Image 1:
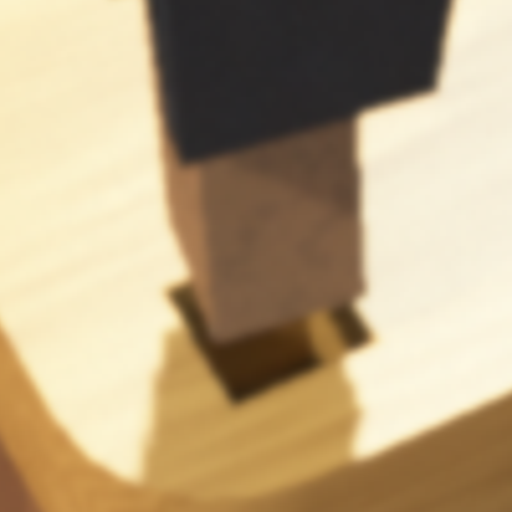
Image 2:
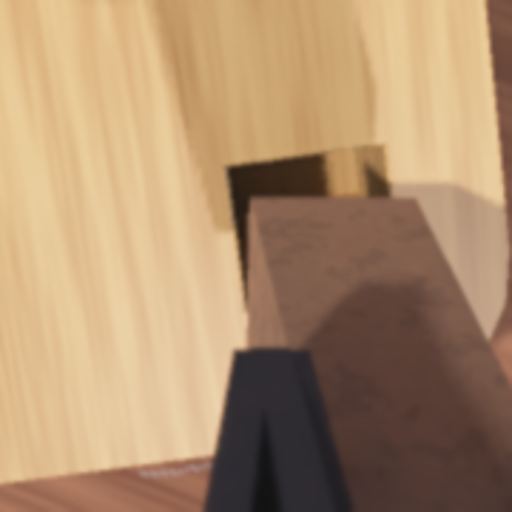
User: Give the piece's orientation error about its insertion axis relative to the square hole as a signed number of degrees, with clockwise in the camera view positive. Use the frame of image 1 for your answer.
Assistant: 9°

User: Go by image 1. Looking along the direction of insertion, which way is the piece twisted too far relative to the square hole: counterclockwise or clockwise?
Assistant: clockwise
